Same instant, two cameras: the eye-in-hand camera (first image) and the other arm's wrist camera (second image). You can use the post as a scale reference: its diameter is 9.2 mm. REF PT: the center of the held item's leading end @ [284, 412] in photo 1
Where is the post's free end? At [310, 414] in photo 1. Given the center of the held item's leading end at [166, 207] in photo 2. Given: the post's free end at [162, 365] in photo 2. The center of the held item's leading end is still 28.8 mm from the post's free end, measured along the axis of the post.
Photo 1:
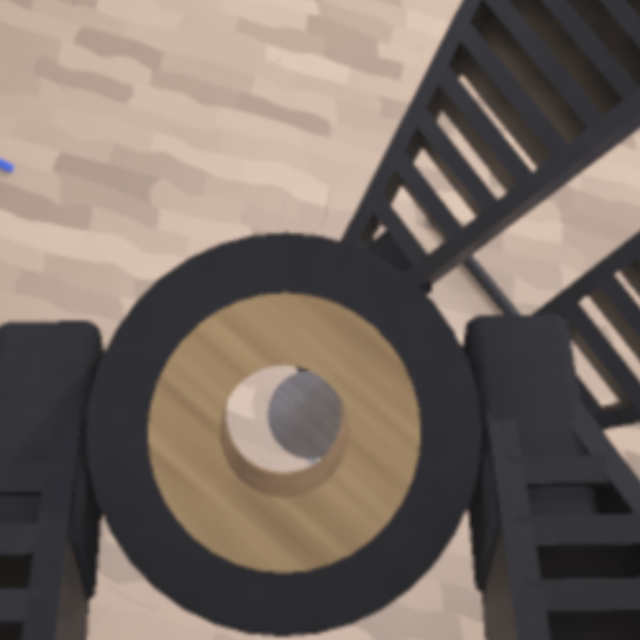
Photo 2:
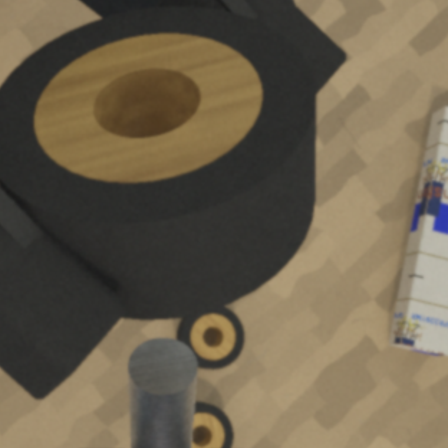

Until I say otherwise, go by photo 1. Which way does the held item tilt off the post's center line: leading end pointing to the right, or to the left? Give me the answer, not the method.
left

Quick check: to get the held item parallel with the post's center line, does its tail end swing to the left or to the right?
left

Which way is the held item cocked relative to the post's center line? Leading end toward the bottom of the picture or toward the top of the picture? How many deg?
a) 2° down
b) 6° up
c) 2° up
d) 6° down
b

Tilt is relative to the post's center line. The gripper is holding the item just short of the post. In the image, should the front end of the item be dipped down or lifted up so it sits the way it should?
down
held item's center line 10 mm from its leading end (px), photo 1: [284, 425]
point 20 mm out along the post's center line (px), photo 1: [293, 413]
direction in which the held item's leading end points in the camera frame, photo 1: [-0.02, 0.14, 0.99]
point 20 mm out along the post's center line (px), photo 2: [164, 263]
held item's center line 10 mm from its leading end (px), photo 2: [152, 133]
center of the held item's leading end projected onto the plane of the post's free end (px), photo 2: [162, 365]
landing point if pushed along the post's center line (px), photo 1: [310, 414]

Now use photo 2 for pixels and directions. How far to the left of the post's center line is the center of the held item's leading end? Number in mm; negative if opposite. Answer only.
0.0
